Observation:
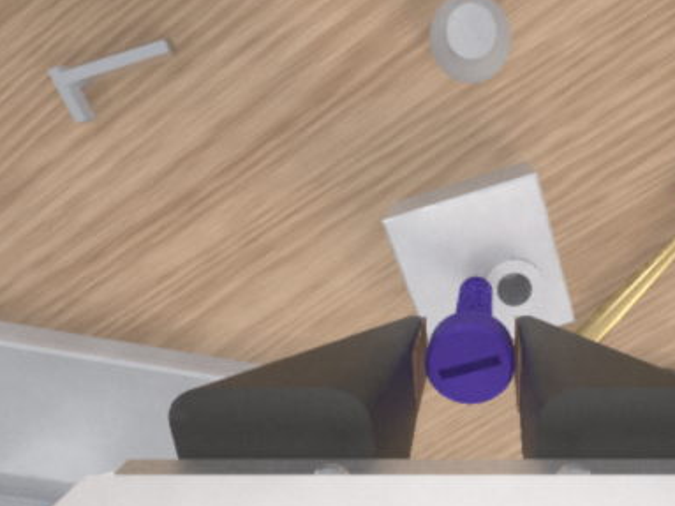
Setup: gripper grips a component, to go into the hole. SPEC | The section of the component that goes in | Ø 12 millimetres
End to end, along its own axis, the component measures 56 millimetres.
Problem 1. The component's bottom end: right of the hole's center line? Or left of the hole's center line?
Left

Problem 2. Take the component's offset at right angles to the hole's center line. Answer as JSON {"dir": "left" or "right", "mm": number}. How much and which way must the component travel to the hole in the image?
{"dir": "right", "mm": 13.4}

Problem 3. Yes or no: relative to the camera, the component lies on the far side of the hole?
No

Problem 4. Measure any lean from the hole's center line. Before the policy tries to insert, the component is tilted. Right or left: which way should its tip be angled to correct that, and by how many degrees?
Left, 3 degrees

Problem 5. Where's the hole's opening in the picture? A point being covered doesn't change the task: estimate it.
(514, 289)

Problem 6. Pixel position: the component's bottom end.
(475, 291)

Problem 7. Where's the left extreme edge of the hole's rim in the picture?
(496, 292)

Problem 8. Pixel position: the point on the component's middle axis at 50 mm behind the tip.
(470, 356)

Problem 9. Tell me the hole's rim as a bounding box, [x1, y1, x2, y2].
[496, 272, 531, 306]

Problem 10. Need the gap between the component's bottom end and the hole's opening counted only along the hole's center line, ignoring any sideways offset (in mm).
4.2 mm

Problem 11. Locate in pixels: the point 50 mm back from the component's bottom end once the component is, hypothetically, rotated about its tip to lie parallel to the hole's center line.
(479, 356)

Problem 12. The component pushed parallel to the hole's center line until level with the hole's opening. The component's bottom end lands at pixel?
(475, 287)

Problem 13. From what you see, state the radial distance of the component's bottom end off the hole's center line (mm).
13.8 mm
